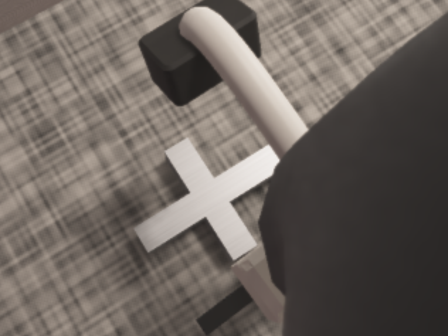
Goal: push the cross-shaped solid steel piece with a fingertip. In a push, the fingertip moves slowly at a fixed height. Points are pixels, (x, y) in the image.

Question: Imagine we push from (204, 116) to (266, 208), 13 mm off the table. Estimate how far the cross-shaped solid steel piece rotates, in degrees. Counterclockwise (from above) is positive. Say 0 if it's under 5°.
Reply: -42
